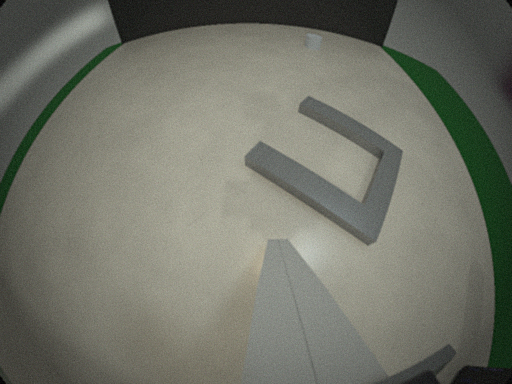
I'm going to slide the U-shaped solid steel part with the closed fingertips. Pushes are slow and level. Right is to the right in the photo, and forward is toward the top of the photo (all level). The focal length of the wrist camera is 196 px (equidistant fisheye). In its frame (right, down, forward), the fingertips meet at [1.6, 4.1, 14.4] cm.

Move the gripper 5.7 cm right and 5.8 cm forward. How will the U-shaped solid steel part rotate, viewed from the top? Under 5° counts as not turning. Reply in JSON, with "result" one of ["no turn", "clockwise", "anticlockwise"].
{"result": "no turn"}
